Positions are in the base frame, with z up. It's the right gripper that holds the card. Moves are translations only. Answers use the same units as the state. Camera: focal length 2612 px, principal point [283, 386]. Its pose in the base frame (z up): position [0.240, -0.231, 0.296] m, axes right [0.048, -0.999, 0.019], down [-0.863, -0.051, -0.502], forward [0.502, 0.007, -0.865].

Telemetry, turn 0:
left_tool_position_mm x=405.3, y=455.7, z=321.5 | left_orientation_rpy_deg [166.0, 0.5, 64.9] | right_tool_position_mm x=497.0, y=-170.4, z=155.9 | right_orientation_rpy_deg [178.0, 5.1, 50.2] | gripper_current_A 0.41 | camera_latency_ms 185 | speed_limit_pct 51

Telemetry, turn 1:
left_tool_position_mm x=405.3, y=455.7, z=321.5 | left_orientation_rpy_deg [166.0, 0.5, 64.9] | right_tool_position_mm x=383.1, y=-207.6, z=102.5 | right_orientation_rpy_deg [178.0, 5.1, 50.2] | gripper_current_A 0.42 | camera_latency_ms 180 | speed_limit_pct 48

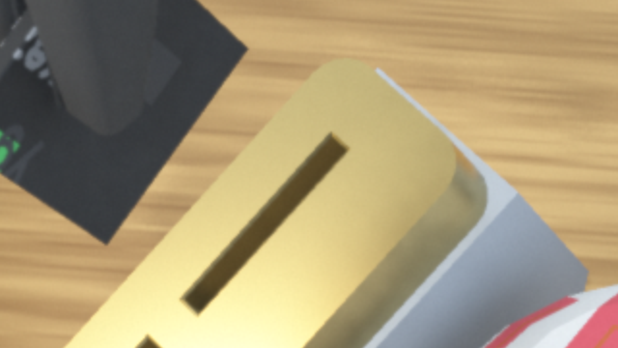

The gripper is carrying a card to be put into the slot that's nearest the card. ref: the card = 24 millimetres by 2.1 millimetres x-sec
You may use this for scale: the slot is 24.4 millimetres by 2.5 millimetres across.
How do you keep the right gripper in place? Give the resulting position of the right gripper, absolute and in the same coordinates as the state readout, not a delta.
x=383.1, y=-207.6, z=102.5
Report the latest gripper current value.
0.42 A
